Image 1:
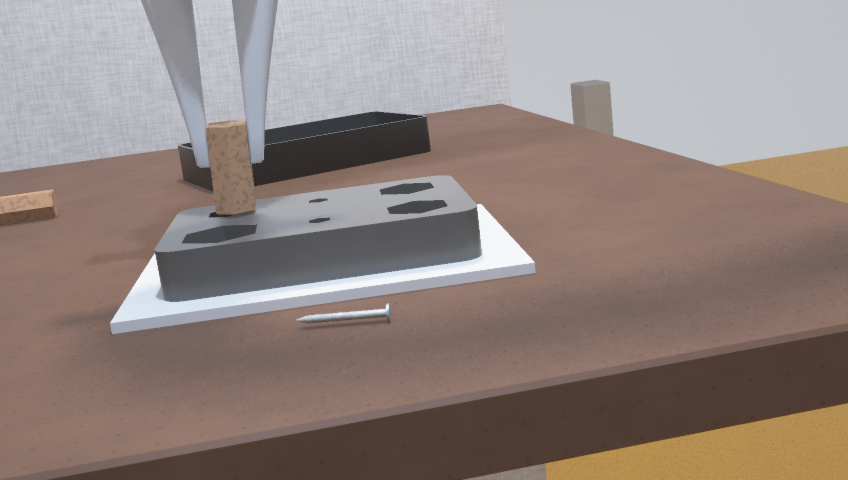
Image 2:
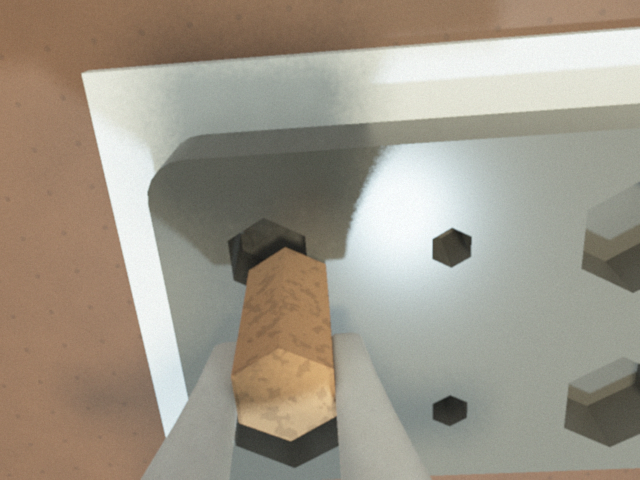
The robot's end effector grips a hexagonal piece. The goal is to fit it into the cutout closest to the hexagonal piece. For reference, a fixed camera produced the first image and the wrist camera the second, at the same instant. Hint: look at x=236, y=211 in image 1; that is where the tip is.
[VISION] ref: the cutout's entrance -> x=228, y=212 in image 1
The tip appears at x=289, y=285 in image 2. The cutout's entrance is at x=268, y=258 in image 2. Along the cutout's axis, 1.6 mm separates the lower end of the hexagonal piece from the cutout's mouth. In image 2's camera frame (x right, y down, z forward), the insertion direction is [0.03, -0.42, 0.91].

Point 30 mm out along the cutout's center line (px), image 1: x=219, y=156
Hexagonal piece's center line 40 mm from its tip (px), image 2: x=285, y=379
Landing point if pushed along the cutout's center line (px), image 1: x=237, y=214
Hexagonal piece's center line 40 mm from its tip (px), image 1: x=227, y=135
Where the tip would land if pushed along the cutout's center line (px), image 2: x=290, y=282
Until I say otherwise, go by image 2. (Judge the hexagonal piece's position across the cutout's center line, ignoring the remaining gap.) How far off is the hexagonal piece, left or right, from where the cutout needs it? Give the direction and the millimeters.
6.7 mm right
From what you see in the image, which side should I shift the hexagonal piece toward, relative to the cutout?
The left
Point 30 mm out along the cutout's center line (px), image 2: x=255, y=319
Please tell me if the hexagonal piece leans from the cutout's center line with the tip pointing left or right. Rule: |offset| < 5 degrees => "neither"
neither
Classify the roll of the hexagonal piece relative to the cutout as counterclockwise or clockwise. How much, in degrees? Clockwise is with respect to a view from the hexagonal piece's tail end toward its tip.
0 degrees
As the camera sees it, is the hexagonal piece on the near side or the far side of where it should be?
the far side
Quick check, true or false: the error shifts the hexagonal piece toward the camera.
False
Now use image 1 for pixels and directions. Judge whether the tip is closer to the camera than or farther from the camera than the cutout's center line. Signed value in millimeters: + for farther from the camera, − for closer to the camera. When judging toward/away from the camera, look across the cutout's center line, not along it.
-7.9
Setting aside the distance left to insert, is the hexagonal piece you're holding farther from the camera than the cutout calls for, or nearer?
Nearer
